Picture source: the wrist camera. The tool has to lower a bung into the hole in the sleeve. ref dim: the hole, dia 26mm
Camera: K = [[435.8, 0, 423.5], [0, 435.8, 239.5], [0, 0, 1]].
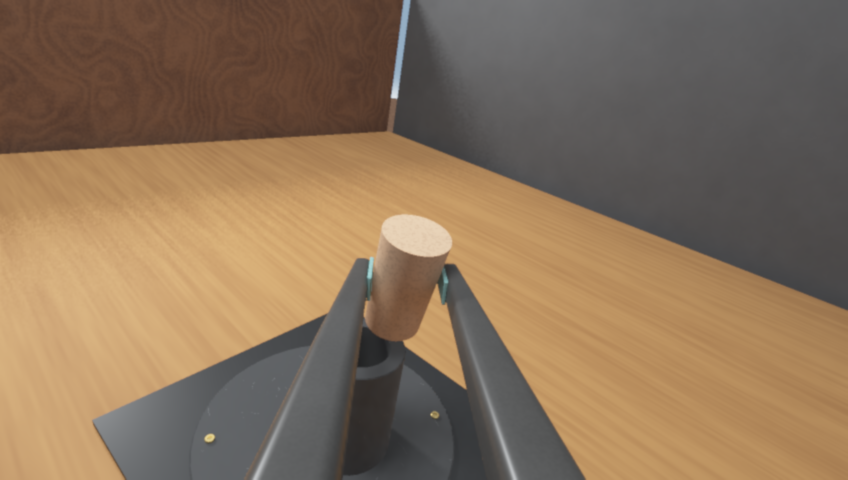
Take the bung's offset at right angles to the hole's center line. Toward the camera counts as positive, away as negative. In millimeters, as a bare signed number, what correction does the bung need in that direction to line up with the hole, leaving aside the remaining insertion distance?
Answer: 5.2

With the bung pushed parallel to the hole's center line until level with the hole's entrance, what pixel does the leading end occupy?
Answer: (389, 341)

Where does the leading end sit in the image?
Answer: (392, 320)

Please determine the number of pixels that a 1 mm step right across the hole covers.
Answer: 2.4

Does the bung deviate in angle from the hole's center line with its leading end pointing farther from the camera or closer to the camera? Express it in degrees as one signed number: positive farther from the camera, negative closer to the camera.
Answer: 7

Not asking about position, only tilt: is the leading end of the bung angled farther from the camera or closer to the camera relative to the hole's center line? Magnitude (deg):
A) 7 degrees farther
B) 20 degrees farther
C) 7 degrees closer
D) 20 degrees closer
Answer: A

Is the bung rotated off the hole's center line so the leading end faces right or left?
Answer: Left

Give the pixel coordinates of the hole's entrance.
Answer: (360, 345)

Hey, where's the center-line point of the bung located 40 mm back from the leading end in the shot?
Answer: (414, 244)
